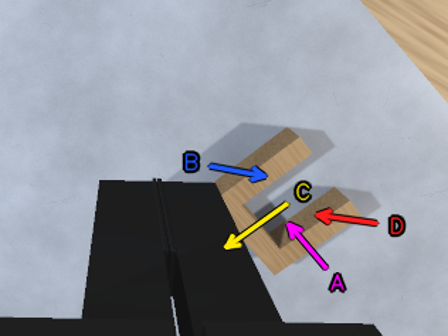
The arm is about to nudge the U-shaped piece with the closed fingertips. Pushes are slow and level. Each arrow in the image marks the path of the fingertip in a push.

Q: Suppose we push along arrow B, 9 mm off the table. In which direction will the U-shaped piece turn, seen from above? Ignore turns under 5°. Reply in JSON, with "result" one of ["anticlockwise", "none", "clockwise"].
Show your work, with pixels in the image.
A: The push goes from (210, 166) to (264, 176).
In the image, it goes mostly right.
The center of mass is at (272, 207).
The push's line passes above the center of mass.
Pushing right, above the center of mass, turns it clockwise.
Answer: {"result": "clockwise"}
